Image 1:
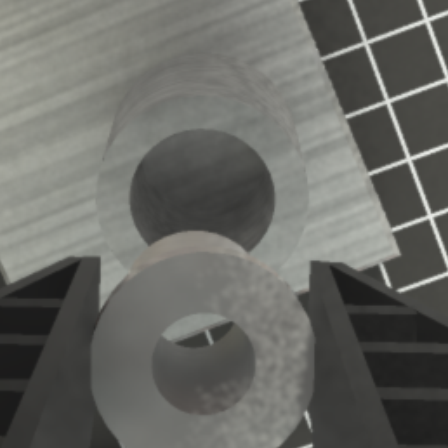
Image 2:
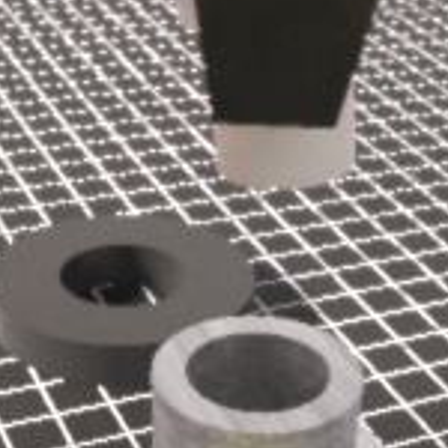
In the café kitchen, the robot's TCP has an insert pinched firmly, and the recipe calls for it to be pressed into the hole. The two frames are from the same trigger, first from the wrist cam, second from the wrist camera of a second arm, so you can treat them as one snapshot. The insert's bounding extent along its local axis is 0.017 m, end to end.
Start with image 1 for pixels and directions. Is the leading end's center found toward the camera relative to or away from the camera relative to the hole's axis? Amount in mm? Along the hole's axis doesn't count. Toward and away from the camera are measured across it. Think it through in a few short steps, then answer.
Image 1: leading end at [194, 303], hole at [202, 199]
Image 2: leading end at [286, 163], hole at [258, 370]
Let g be the gap along the axis, d the offset away from image 1's camera, and s the offset to the right in image 1
s ≈ -0.5 mm
In image 1 it looks 10.0 mm out along the axis: 0.32 g + 0.95 d = 10.0
In image 2 it looks 21.4 mm out along the axis: 0.83 g + 0.03 d + 0.55 s = 21.4
Solving: g = 26.1 mm, d = 1.8 mm
So: 1.8 mm away
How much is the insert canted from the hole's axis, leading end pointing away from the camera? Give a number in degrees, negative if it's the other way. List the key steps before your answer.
If it were straight, the insert would be seen about 23° from end-on
It's seen about 17° from end-on
Its rear end leans 23 - 17 = 6° toward the camera, so its leading end points away from the camera
So: 6
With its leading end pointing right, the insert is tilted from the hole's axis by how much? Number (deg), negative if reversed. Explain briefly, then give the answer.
Leading end at [194, 303]
10 mm back along its center line: [199, 337]
If it were straight, that would be at [192, 347]
The difference has a component of 6.5 px right
At about 11.2 px/mm, that's 6.5 / 11.2 = 0.6 mm
Its rear end leans asin(0.6 / 10) = 3° that way, so its leading end points left
So: -3
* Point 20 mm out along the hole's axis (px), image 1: [200, 262]
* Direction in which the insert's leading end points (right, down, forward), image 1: [-0.05, -0.07, 1.00]
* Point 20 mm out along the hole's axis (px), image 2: [265, 212]
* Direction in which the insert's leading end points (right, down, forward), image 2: [0.04, 0.81, 0.58]
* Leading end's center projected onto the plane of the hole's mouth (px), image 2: [274, 373]
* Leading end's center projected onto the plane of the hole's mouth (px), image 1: [197, 214]
